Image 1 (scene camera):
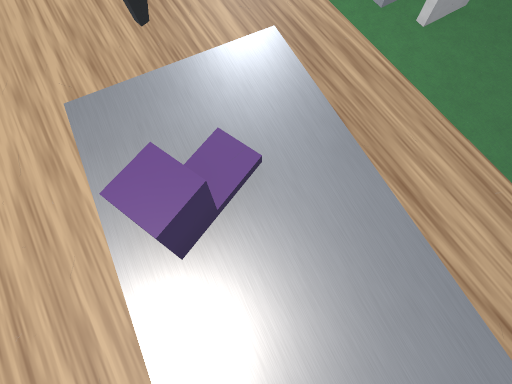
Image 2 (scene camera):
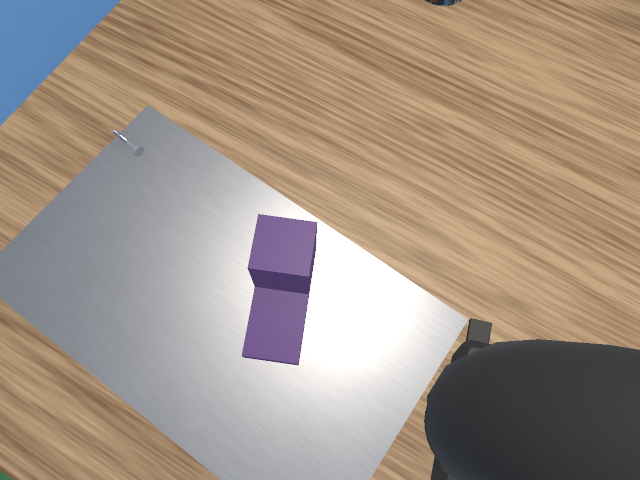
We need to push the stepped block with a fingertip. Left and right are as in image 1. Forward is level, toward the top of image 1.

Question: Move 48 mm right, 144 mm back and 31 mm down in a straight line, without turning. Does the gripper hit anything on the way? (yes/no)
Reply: yes
